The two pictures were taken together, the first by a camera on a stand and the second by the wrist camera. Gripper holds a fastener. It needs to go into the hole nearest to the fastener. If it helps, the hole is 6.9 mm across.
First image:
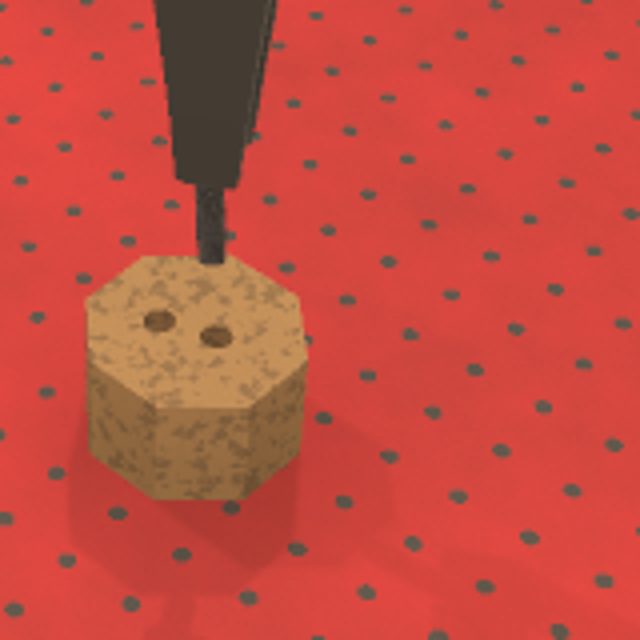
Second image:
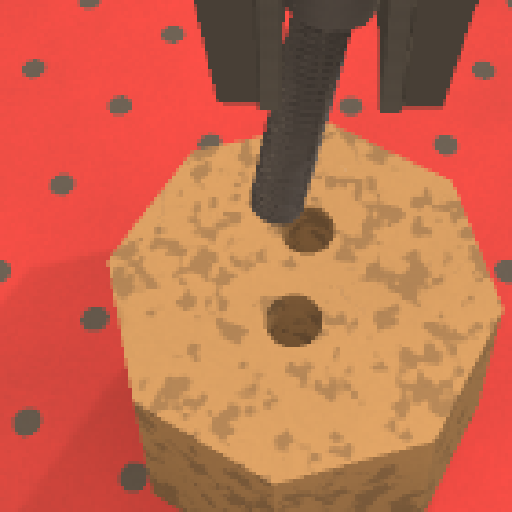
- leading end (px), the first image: (212, 259)
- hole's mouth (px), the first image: (216, 336)
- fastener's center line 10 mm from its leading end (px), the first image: (210, 217)
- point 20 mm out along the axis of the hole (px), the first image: (220, 267)
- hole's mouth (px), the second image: (293, 320)
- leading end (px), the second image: (276, 203)
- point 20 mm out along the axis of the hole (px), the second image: (294, 233)
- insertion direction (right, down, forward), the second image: [-0.03, 0.67, 0.74]
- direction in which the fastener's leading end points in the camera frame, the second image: [-0.18, 0.73, 0.66]
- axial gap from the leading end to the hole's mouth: 24 mm
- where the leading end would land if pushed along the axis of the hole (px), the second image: (277, 309)
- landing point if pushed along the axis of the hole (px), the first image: (208, 341)
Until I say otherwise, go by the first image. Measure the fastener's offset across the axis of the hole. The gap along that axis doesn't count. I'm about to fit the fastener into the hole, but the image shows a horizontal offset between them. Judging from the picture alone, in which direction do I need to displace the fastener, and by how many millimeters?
Right, 2 mm.
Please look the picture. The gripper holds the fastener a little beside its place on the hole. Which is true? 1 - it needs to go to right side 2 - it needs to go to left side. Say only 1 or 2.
1
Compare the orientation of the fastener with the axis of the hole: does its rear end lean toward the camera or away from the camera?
away
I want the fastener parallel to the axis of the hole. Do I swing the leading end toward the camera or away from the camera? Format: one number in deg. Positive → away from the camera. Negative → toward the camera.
10
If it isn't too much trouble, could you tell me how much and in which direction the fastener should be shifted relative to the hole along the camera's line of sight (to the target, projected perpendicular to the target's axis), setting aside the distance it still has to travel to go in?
2 mm away from the camera
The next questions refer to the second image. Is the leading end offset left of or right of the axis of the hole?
left
